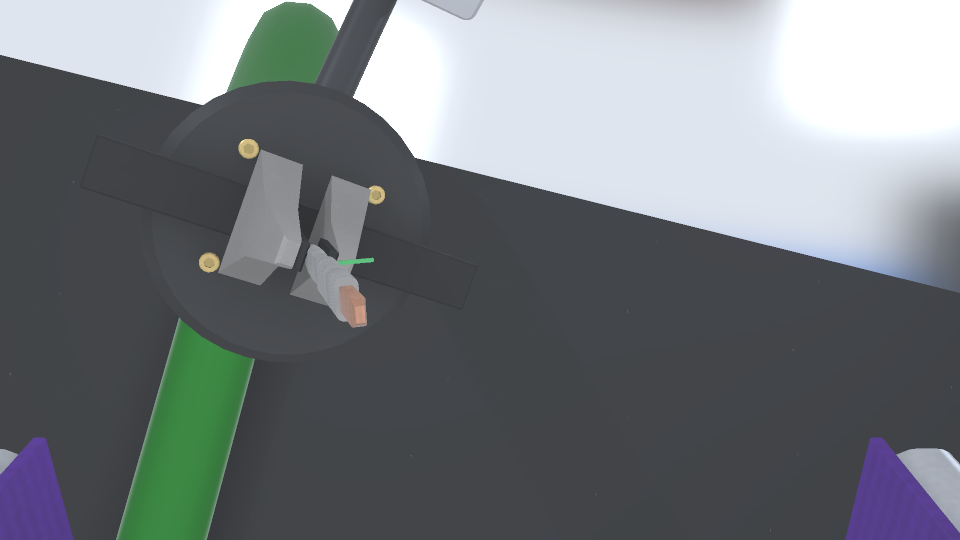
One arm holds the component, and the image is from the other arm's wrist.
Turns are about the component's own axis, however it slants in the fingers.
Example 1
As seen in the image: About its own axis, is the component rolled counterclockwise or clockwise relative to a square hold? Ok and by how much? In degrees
23° counterclockwise

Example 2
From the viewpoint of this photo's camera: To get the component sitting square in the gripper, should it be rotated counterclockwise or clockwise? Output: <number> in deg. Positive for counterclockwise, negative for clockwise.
-23
